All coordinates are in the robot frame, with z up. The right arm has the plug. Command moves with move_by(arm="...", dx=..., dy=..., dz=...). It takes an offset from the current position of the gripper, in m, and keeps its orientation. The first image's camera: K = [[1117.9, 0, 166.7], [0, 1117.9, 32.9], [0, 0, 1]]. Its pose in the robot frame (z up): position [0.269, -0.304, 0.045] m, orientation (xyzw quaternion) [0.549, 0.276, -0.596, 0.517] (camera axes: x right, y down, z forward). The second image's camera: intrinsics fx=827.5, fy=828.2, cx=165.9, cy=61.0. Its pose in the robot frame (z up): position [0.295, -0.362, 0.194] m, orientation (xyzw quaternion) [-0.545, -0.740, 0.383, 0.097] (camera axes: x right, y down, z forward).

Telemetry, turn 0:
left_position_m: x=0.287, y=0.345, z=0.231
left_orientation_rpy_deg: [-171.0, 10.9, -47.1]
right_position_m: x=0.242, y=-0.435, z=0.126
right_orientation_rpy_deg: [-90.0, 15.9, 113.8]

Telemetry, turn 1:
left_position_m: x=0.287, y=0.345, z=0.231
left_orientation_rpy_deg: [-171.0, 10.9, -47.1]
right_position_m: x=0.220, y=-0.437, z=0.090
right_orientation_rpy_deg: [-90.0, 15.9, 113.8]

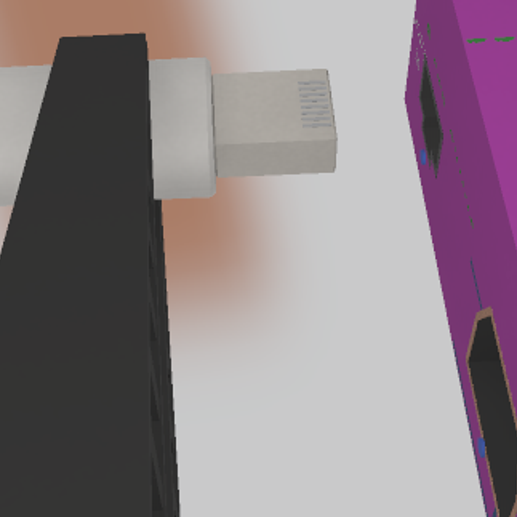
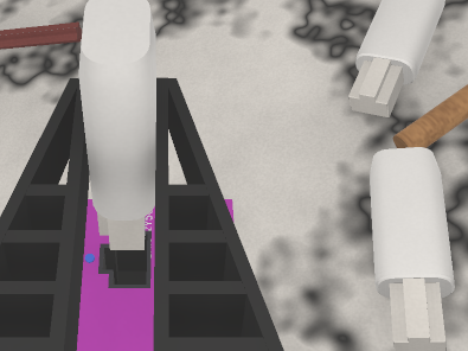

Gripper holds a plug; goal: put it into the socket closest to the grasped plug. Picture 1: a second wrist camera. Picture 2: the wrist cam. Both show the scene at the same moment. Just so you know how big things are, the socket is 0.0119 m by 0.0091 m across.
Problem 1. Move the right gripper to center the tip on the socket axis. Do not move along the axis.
move_by(arm="right", dx=0.000, dy=0.000, dz=0.000)
